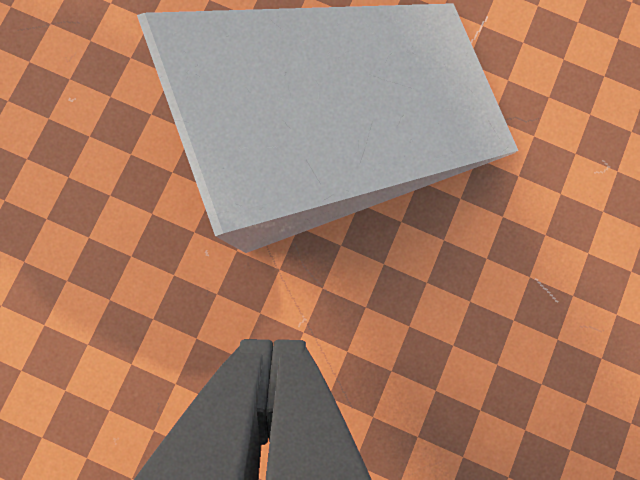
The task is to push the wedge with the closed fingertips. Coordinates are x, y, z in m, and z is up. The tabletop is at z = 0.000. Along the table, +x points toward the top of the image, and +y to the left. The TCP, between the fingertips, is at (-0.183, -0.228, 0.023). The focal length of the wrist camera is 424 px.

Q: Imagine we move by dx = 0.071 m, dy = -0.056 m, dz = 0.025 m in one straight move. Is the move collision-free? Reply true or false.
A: true

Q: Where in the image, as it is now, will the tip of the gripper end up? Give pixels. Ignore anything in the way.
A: (495, 78)

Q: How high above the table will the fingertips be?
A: 0.048 m

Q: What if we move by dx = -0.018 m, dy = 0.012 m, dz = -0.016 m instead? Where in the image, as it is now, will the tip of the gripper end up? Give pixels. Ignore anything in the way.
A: (238, 408)

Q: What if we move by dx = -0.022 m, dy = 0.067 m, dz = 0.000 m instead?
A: (28, 440)

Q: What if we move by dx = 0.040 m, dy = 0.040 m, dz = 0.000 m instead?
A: (136, 217)

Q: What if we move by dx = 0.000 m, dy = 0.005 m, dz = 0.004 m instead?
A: (253, 361)
